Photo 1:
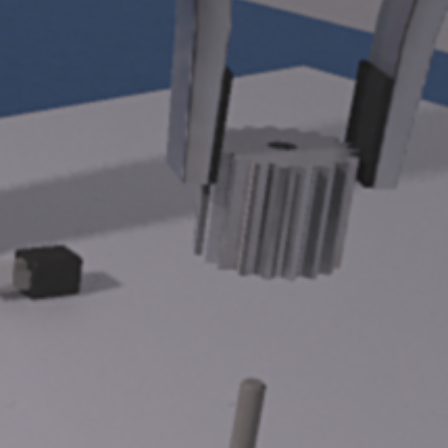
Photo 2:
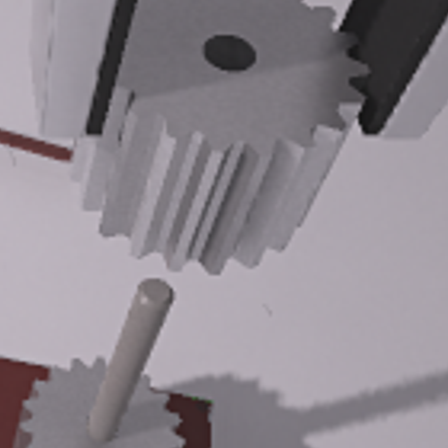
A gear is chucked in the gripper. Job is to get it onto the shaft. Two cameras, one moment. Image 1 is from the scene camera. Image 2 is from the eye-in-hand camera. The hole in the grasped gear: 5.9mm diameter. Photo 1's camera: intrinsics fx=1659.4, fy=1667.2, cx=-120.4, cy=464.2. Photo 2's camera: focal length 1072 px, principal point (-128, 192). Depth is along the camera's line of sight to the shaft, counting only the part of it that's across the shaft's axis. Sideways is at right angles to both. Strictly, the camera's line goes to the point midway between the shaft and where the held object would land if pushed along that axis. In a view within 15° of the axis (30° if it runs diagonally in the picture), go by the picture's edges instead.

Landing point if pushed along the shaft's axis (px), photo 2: (142, 294)
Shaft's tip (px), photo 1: (253, 381)
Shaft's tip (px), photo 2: (156, 290)

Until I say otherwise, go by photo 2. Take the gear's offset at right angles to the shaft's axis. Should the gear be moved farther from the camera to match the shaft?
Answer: Yes
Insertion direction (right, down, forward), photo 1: [-0.06, 0.89, 0.46]
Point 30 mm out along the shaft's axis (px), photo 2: (206, 166)

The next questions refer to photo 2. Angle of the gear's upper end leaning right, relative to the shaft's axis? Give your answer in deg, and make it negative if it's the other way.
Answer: -1.2
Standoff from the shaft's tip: 0.029 m
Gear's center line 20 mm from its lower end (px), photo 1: (280, 158)
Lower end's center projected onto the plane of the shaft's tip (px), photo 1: (244, 383)
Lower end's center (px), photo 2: (186, 177)

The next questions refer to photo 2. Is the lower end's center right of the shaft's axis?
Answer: No

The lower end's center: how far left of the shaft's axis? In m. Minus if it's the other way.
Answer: 0.002
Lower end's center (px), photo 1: (266, 254)
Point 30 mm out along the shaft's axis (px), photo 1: (277, 247)

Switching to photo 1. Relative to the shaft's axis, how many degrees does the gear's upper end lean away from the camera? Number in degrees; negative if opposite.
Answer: 0.0

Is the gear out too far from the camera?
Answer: No
